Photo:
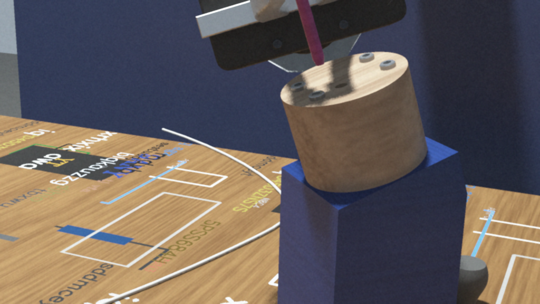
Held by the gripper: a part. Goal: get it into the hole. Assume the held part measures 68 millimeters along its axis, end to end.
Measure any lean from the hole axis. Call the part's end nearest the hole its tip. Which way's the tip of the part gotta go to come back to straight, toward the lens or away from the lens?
Away
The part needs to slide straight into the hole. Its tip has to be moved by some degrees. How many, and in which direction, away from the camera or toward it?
7 degrees, away from the camera.
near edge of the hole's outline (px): [341, 87]
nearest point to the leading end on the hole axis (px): [334, 59]
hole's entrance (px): [340, 84]
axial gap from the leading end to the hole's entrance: 10.5 mm
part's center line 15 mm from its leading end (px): [309, 25]
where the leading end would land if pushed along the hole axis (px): [327, 90]
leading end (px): [320, 64]
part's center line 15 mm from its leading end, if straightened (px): [309, 26]
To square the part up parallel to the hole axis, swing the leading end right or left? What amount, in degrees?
left, 1°
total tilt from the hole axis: 7°
